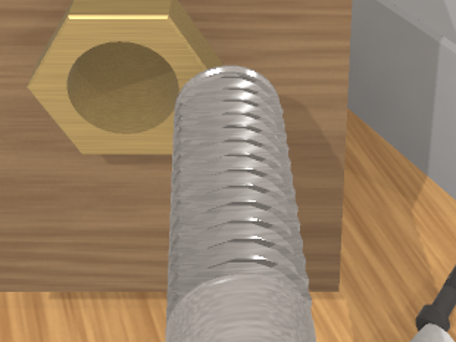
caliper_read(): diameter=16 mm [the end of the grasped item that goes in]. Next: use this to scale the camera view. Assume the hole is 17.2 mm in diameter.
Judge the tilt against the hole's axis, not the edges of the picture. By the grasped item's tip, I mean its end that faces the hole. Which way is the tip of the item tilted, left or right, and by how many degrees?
Left, 4 degrees
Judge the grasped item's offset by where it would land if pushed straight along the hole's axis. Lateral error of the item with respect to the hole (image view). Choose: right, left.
Right
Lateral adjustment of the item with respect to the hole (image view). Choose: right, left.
Left
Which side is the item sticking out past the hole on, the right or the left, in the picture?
right
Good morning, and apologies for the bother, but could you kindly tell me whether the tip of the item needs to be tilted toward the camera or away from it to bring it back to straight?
Toward
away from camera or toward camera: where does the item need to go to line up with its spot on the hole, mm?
away from camera, 3.7 mm
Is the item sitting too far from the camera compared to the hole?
No
